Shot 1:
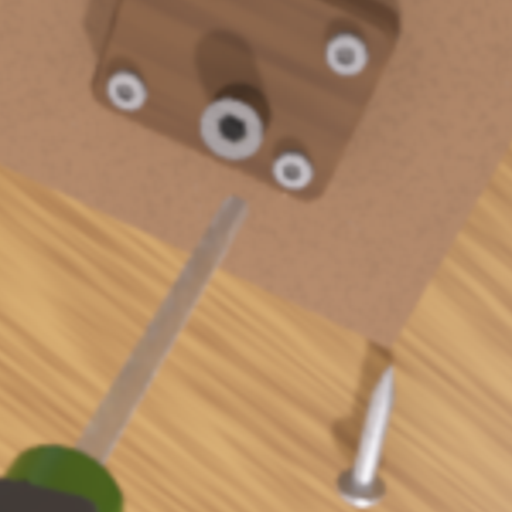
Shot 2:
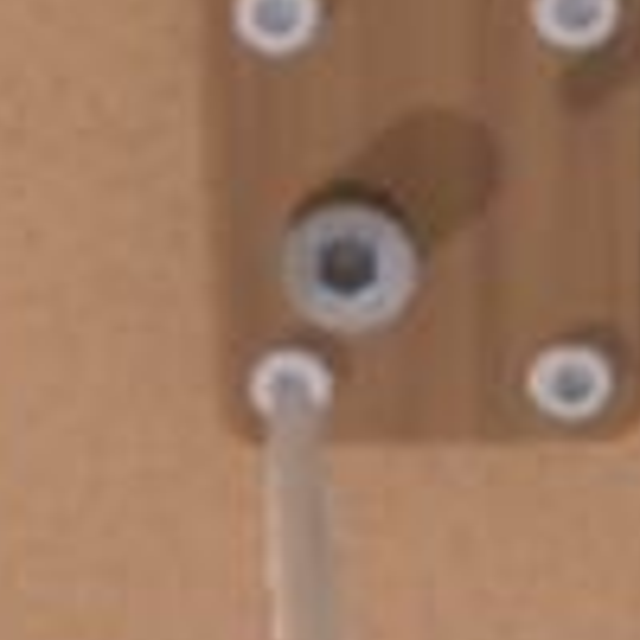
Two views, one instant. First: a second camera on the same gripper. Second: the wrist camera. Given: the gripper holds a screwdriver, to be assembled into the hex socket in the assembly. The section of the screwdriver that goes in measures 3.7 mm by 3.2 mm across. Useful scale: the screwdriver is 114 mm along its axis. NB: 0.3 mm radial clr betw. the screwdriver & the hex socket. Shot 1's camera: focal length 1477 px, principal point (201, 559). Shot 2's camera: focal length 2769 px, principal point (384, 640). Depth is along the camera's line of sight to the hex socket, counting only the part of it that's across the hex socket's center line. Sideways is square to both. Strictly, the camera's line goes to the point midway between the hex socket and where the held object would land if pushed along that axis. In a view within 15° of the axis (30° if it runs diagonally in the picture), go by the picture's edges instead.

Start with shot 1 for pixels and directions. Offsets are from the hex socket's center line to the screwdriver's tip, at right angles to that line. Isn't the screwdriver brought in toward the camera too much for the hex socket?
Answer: No

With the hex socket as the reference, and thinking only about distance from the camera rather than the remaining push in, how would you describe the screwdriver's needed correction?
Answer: Closer to the camera

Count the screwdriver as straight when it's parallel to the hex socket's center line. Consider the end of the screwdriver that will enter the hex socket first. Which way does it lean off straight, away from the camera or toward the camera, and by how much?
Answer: Away from the camera, 3°

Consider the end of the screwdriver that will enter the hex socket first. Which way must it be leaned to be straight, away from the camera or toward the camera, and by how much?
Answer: Toward the camera, 3°

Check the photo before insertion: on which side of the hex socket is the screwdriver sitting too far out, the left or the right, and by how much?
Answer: The right, 5.5 mm

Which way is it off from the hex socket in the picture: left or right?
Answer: Right

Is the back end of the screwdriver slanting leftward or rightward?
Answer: It slants leftward.

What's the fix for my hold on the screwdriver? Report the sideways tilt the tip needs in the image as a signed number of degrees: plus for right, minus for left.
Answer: -2°

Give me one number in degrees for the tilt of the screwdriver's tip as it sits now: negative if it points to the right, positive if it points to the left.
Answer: -2°
